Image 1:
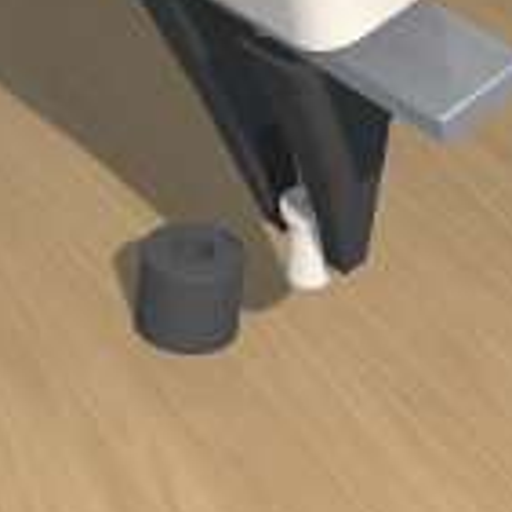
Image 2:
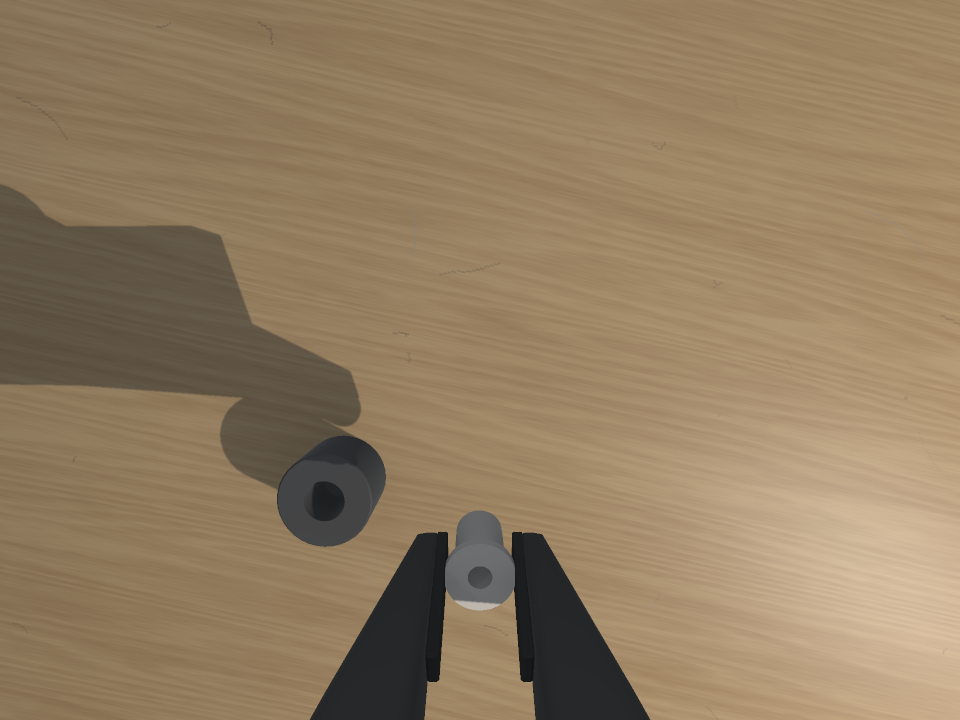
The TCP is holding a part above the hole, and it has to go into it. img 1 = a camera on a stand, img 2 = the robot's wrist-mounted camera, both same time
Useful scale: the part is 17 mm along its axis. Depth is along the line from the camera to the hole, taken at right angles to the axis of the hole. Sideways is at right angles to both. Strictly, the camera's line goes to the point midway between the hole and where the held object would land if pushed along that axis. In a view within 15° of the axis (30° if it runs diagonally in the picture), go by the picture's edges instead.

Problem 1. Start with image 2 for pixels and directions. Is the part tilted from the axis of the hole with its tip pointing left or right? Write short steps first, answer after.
Tip at x=479, y=531
10 mm back along its center line: x=479, y=556
If it were straight, that would be at x=479, y=552
The difference has a component of 1.8 px right
At about 5.1 px/mm, that's 1.8 / 5.1 = 0.4 mm
Its back end leans asin(0.4 / 10) = 2° that way, so its tip points left
Answer: Left
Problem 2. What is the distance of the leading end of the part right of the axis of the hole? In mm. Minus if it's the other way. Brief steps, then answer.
Tip at x=479, y=531, hole at x=324, y=501
Gap along the axis ≈ 15.0 mm
Pushed straight in, it lands at x=479, y=506
Its miss has a component of 145.8 px right
Scale that way ≈ 4.14 px/mm
Offset = 145.8 / 4.14 = 35.2 mm
Answer: +35.2
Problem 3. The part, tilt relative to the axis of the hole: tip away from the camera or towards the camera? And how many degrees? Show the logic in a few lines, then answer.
Tip at x=479, y=531
10 mm back along its center line: x=479, y=556
If it were straight, that would be at x=479, y=552
The difference has a component of 3.4 px away from the camera
At about 4.97 px/mm, that's 3.4 / 4.97 = 0.7 mm
Its back end leans asin(0.7 / 10) = 4° that way, so its tip points towards the camera
Answer: 4° towards
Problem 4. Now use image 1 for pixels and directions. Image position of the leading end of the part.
x=308, y=273
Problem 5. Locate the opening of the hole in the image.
x=193, y=249
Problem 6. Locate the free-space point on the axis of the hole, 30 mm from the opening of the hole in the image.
x=204, y=128
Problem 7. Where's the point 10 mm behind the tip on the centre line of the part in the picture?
x=311, y=232
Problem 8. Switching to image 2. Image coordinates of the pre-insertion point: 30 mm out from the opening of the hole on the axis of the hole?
x=277, y=558
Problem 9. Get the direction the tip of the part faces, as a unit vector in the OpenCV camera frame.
[-0.01, -0.17, 0.99]
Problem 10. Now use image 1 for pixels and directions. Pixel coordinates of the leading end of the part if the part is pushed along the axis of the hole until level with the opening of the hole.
x=301, y=335
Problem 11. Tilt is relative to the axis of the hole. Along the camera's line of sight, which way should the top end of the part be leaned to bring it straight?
Away from the camera
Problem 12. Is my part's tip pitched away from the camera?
Yes.
